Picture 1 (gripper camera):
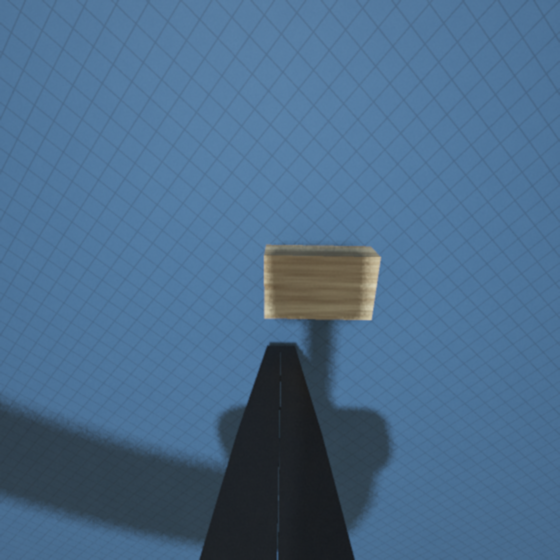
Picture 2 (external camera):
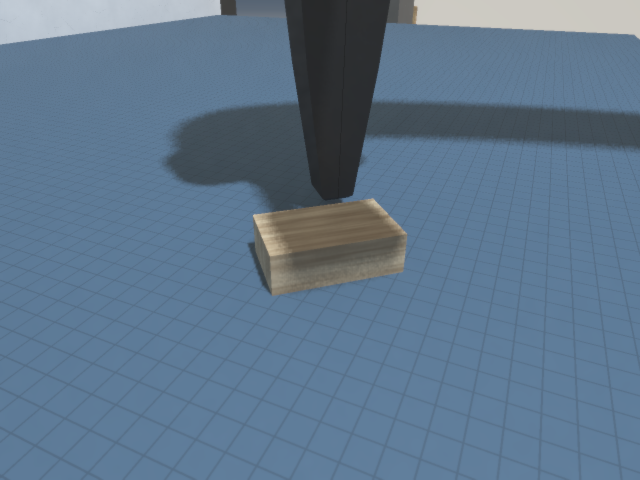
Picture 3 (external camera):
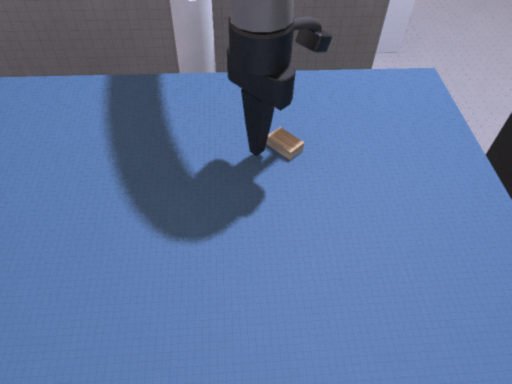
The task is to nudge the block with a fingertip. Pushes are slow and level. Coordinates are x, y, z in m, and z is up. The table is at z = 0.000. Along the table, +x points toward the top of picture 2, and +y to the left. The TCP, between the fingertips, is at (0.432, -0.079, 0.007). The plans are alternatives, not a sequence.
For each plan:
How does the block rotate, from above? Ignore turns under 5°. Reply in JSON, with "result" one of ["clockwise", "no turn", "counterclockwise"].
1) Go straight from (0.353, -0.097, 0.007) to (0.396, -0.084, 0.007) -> {"result": "counterclockwise"}
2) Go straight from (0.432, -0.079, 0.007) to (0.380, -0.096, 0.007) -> {"result": "clockwise"}
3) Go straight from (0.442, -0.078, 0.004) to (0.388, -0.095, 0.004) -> {"result": "clockwise"}
